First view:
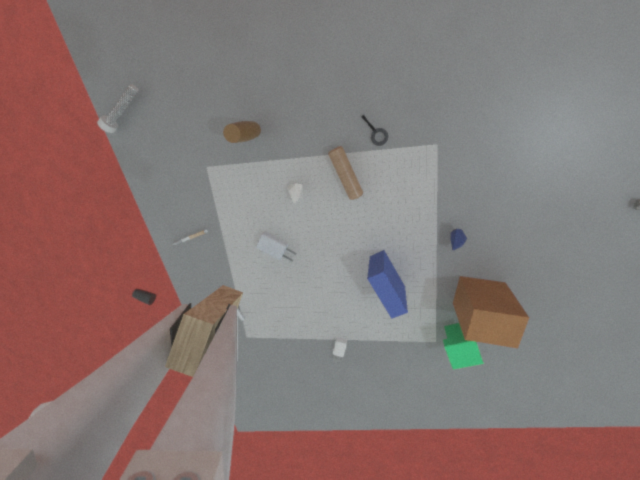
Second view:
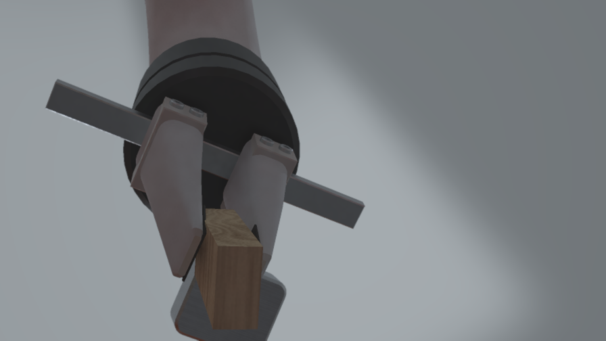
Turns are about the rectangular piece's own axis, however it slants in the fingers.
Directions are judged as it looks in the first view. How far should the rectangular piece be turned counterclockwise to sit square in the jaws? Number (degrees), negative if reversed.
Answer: 19

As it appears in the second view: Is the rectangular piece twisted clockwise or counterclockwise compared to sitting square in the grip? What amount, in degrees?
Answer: Counterclockwise, 19°
